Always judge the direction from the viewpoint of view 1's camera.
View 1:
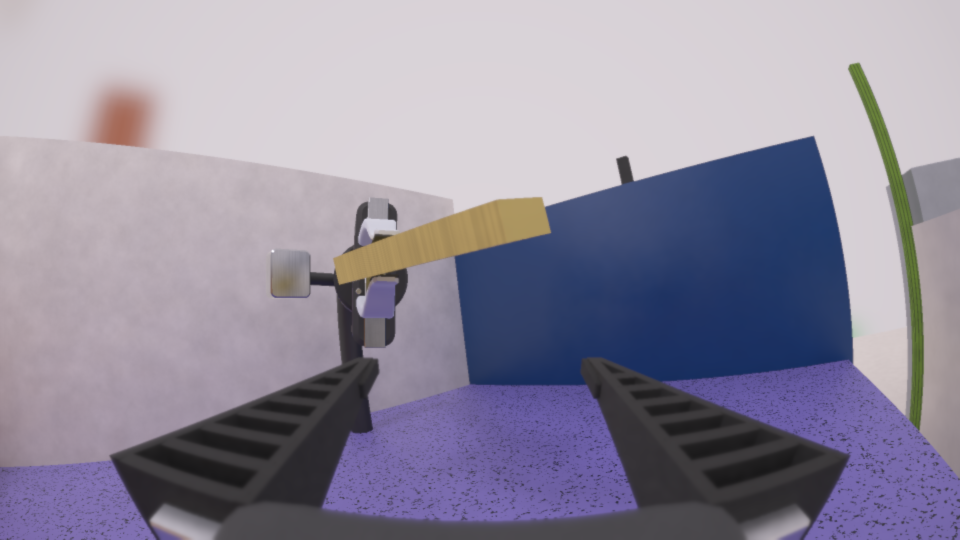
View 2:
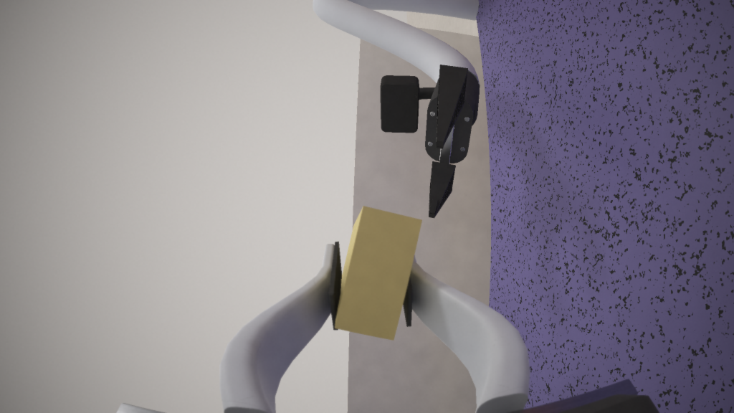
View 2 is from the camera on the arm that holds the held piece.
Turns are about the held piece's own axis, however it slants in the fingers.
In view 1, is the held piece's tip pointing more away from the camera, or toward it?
Toward

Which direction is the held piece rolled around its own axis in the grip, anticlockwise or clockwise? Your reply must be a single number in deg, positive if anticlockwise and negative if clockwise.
16

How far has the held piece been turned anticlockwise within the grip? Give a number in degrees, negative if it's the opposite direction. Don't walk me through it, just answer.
16
